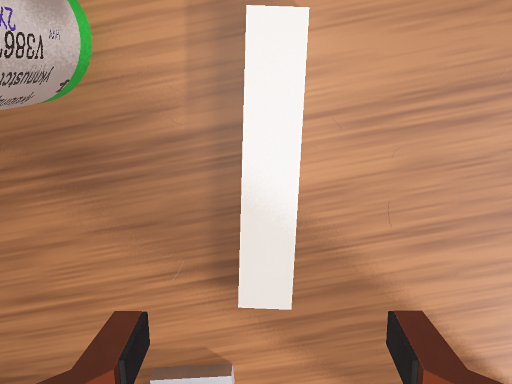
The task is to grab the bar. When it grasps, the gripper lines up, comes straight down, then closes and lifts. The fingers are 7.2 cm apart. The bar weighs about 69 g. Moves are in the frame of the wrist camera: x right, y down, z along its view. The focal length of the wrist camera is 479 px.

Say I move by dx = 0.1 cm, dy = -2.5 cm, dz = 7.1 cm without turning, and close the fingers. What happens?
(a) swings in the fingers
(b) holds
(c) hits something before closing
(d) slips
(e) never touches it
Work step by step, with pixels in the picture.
Open fingertips: [186, 229] and [346, 228]
Their height above the table: 3.0 cm
Way in: clear.
Between the pads: nothing. They close 1.0 cm short of it.
Answer: e

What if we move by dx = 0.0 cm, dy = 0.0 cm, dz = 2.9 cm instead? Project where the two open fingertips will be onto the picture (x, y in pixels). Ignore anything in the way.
[166, 305] and [364, 304]

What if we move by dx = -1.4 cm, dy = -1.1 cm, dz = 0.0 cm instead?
[104, 291] and [341, 290]
